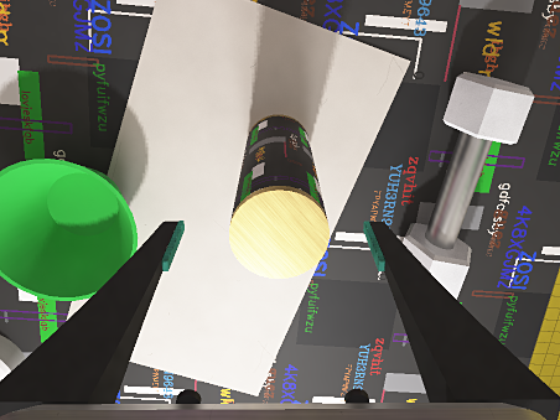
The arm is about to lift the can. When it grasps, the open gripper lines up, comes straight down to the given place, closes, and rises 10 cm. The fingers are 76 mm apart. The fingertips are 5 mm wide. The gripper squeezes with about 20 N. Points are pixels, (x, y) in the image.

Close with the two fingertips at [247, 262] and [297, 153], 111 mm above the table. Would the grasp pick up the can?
Yes.
